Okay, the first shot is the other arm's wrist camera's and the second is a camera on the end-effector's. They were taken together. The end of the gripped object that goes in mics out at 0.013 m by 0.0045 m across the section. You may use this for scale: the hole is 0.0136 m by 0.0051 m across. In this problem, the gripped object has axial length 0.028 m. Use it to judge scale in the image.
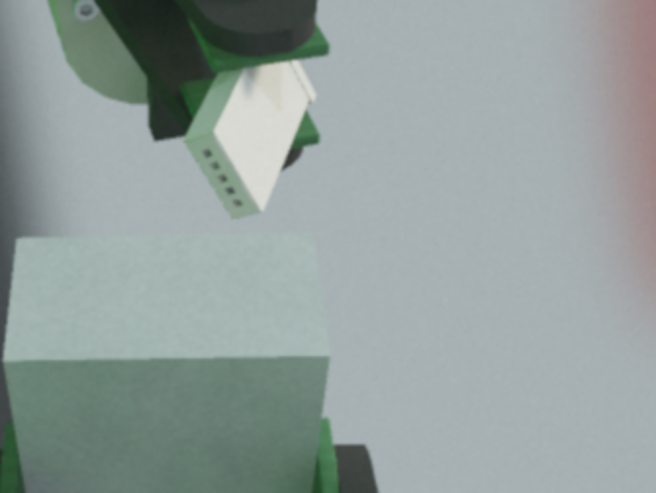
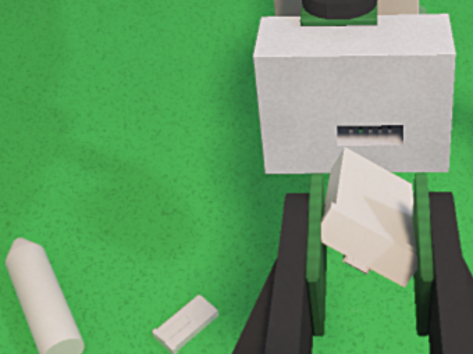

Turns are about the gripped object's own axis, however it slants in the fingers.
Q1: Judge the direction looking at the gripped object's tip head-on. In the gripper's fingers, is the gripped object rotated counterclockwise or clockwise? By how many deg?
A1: Counterclockwise, 31 degrees
